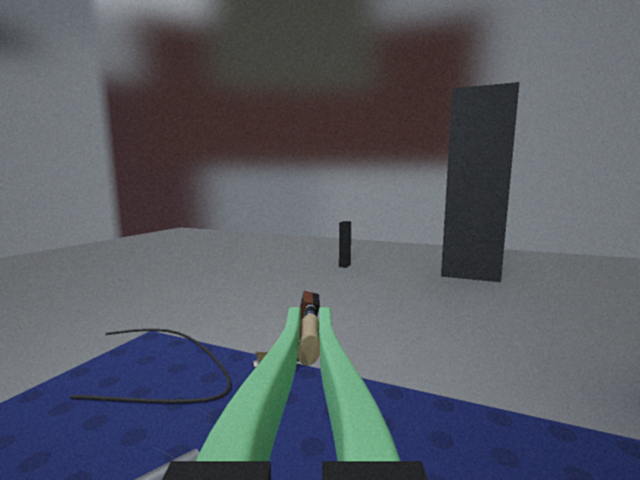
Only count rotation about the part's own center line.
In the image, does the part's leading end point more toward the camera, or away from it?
away
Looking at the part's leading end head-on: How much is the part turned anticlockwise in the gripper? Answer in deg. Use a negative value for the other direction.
14
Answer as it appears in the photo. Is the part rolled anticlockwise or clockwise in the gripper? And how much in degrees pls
clockwise, 14 degrees
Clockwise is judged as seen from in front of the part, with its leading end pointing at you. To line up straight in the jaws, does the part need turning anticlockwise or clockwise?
clockwise
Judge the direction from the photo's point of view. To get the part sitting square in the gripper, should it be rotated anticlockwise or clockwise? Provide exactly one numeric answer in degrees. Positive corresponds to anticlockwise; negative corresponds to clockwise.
14
